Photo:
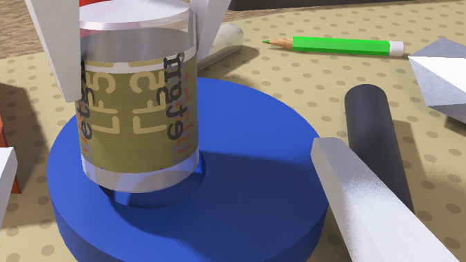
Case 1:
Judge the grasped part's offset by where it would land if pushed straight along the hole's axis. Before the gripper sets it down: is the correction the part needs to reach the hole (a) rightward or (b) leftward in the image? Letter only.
a
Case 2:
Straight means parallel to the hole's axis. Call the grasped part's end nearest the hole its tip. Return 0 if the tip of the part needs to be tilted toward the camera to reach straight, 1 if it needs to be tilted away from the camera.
1
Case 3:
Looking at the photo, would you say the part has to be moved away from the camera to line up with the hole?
Yes
